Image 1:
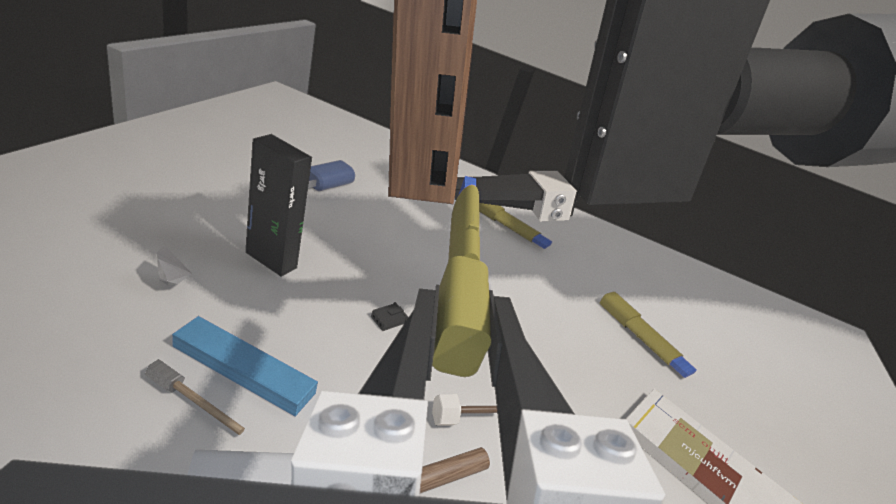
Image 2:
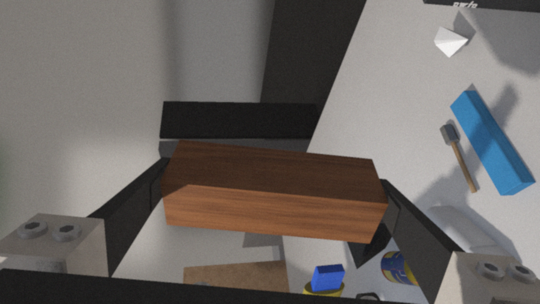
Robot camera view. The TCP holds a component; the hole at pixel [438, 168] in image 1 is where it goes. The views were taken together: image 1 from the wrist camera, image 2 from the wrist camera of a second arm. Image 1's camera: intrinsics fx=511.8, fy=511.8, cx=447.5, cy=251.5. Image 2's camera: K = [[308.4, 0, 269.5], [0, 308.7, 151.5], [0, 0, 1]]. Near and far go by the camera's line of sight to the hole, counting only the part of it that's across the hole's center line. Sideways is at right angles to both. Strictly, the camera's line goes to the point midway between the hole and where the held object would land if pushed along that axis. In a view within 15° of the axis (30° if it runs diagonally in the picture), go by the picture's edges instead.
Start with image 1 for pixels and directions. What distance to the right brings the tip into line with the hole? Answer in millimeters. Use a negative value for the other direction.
-12.4
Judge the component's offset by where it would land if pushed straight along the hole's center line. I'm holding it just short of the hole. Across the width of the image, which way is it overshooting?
To the right.
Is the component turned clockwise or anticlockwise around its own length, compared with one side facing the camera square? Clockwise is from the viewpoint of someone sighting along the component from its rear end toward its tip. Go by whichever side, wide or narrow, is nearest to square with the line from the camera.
Clockwise
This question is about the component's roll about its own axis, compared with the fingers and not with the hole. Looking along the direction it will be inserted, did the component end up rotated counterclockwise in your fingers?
No
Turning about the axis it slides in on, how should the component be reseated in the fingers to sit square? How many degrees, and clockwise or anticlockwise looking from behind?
11 degrees anticlockwise
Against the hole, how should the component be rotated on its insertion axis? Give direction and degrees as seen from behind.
Anticlockwise 11°
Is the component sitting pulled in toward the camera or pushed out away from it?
Pushed out away from the camera, 1.4 mm.
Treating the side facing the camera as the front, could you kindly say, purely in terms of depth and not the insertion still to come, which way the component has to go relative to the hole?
Toward the front
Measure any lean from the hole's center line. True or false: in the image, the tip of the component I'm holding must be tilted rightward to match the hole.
True
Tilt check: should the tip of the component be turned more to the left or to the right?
right
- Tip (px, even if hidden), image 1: (465, 191)
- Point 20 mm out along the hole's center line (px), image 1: (434, 189)
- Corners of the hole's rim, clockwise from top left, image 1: (432, 150), (448, 152), (444, 185), (430, 184)
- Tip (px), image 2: (330, 268)
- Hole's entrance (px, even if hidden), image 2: (329, 228)
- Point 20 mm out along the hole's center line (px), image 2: (321, 253)
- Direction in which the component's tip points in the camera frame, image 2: [0.09, -0.81, -0.58]
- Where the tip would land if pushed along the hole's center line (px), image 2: (337, 250)
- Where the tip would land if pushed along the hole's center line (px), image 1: (466, 176)
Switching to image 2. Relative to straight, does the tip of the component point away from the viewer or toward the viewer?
away
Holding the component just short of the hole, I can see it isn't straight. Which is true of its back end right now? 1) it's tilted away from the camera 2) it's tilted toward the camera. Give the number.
2
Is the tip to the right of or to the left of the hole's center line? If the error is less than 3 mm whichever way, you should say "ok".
Right
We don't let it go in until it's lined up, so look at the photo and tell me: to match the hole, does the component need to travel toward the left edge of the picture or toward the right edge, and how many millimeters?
Toward the left edge, 6.7 mm
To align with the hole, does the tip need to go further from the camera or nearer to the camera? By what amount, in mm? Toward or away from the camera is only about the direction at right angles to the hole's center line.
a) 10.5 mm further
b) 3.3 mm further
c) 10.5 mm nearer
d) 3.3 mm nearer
a
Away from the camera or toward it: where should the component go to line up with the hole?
Away from it
